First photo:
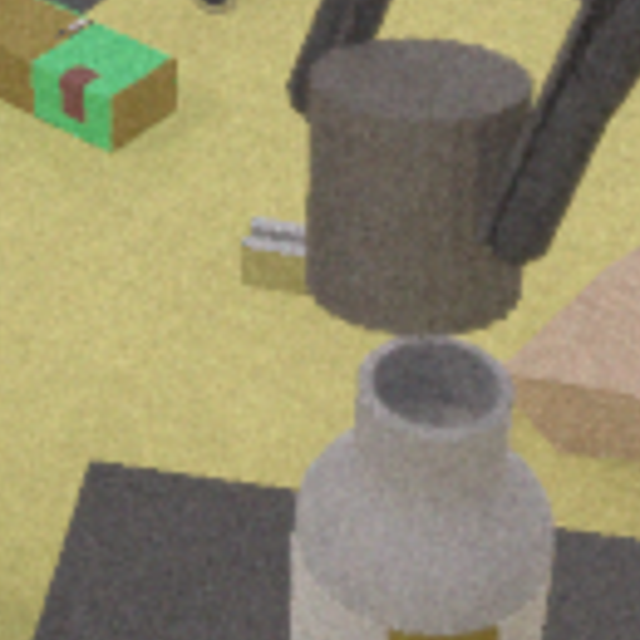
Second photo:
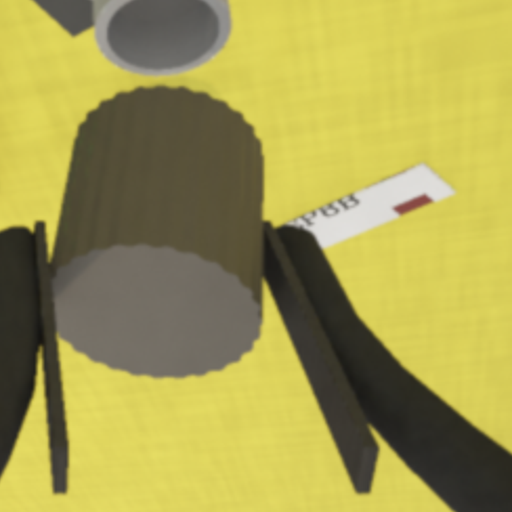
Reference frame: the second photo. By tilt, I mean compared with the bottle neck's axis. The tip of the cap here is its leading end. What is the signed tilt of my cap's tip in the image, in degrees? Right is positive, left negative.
8°
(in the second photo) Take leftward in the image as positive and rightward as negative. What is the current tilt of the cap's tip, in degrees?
-8°
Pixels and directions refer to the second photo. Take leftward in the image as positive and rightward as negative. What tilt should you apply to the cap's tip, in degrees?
8°
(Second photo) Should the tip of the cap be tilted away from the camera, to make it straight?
No
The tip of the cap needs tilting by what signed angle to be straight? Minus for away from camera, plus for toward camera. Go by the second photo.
+8°
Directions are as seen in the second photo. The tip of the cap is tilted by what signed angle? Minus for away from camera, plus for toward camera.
-8°
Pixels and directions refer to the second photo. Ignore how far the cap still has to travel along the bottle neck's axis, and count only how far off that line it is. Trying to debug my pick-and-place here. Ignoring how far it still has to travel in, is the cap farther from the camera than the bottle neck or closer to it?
Farther
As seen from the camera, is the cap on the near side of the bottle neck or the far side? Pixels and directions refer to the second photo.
far
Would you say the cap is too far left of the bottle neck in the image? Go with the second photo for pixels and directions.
Yes
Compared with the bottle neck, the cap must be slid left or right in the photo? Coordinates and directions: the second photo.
Right
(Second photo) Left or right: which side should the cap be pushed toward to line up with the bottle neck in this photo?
right
